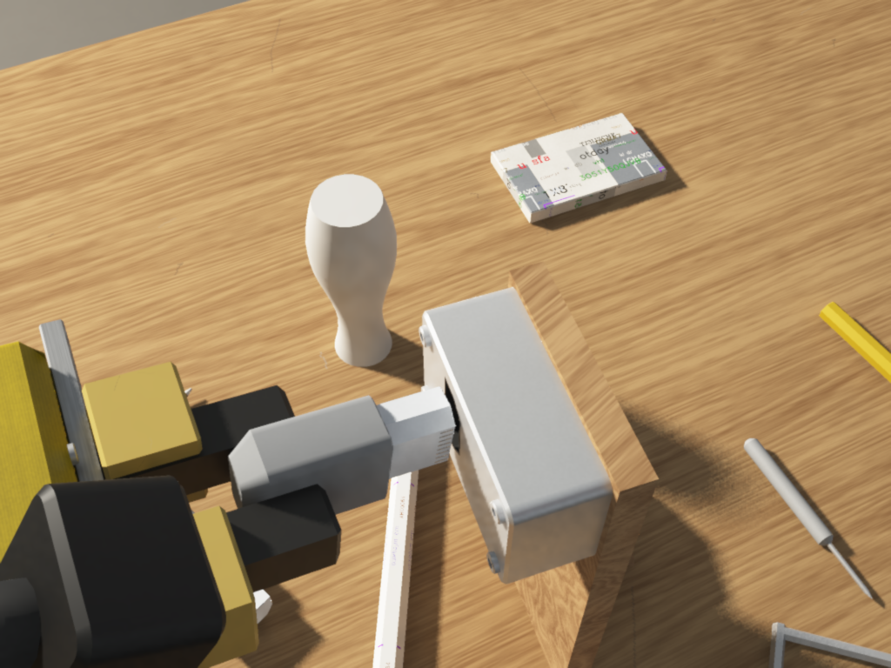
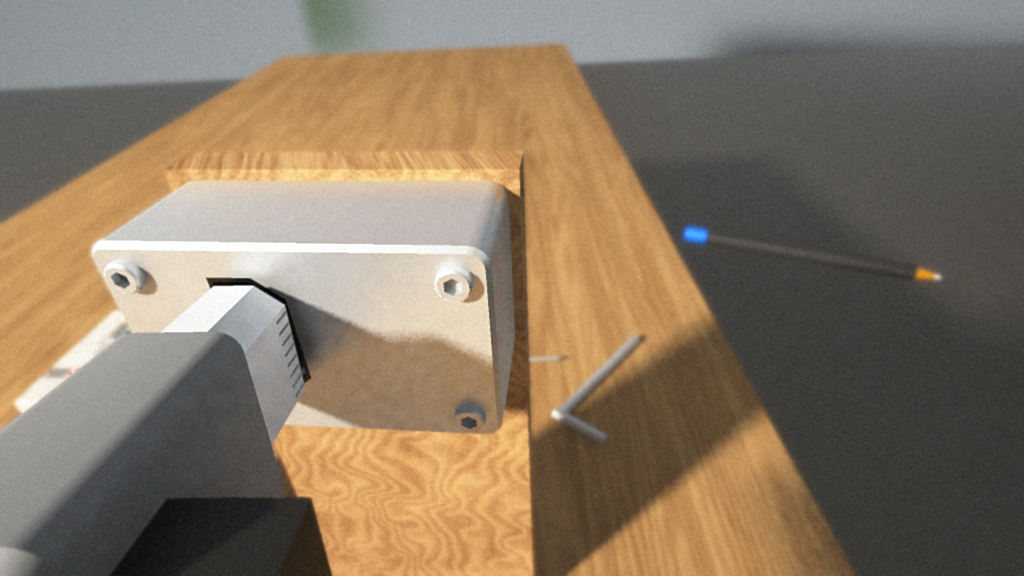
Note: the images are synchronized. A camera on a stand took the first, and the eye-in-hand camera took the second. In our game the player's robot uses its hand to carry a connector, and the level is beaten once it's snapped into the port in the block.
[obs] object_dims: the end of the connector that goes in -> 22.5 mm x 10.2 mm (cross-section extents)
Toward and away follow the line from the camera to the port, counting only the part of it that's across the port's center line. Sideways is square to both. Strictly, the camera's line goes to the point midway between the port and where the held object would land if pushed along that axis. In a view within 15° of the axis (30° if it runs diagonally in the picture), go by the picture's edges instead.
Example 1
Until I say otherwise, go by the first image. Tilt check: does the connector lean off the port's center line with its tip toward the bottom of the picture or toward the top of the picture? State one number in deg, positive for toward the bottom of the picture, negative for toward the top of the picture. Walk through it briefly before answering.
Tip at (443, 427)
50 mm back along its center line: (251, 487)
If it were straight, that would be at (250, 485)
The difference has a component of 1.9 px toward the bottom of the picture
At about 4.18 px/mm, that's 1.9 / 4.18 = 0.5 mm
Its rear end leans asin(0.5 / 50) = 1° that way, so its tip points toward the top of the picture
Answer: -1
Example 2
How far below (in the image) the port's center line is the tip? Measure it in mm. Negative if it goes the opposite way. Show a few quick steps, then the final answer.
Tip at (443, 427), port at (452, 420)
Gap along the axis ≈ 2.8 mm
Pushed straight in, it lands at (454, 424)
Its miss has a component of 4.2 px toward the bottom of the picture
Scale that way ≈ 3.94 px/mm
Offset = 4.2 / 3.94 = 1.1 mm
Answer: 1.1
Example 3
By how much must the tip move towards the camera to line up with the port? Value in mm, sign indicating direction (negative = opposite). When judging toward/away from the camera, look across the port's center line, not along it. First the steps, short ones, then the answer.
The first image: tip at (443, 427), port at (452, 420)
The second image: tip at (264, 348), port at (264, 339)
Let g be the gap along the axis, d the offset away from the first image's camera, and s the offset downward in the first image
s ≈ 1.1 mm
In the first image it looks 2.6 mm out along the axis: 0.98 g + 0.17 d = 2.6
In the second image it looks 1.1 mm out along the axis: 0.75 g + 0.65 d - 0.14 s = 1.1
Solving: g = 2.9 mm, d = -1.4 mm
Answer: -1.4
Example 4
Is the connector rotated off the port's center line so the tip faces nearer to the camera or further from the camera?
further
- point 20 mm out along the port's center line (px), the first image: (377, 442)
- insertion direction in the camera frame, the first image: [0.94, -0.26, 0.19]
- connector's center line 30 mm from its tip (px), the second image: (150, 494)
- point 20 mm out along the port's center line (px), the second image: (195, 432)
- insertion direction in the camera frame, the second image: [0.10, -0.55, 0.83]
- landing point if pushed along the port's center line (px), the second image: (272, 337)
